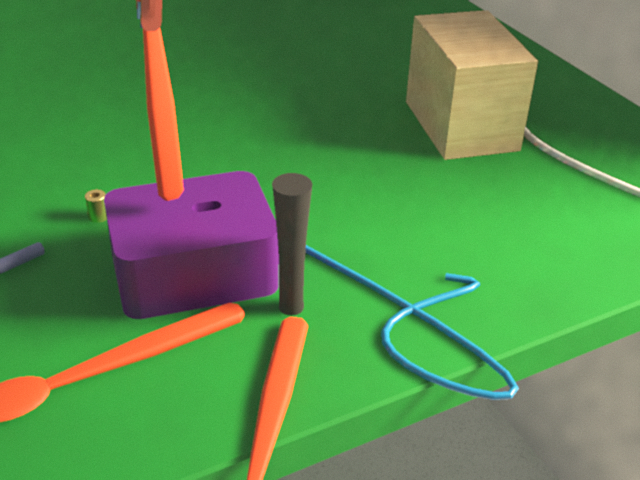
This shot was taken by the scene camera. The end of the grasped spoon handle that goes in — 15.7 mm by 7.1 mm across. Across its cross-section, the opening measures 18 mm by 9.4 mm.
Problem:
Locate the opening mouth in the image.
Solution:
(206, 206)

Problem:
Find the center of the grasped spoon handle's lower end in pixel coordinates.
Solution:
(171, 198)

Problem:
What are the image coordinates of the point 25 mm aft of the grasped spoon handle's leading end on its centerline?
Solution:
(166, 159)

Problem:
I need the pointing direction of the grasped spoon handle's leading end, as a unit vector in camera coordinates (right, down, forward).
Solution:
[0.02, 0.88, 0.48]

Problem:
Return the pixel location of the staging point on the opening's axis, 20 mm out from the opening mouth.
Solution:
(205, 178)

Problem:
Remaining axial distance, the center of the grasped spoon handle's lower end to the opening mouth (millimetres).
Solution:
10 mm

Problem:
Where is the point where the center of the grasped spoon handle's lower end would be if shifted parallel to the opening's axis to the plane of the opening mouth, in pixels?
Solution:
(172, 211)

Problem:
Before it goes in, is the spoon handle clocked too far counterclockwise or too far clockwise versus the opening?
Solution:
counterclockwise

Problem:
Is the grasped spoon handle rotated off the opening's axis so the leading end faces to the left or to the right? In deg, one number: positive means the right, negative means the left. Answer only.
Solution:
1

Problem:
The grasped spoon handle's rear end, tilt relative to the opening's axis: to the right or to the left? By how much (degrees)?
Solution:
1° left

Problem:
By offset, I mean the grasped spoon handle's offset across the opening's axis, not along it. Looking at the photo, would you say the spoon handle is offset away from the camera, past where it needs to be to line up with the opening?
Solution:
No

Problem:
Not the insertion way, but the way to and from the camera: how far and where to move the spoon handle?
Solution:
3 mm farther from the camera

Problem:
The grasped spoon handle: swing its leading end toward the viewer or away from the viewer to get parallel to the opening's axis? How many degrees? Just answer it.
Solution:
9° away

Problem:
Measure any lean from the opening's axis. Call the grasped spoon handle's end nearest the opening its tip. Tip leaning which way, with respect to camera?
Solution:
Toward the camera.

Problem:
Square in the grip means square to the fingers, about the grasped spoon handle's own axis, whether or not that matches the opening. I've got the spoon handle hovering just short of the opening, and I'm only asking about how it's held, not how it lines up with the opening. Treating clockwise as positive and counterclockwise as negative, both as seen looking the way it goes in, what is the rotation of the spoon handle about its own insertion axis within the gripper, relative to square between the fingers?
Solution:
-14°

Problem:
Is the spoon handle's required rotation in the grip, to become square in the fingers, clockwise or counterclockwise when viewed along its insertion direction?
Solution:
Clockwise

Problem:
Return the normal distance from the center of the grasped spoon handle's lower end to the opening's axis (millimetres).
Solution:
21
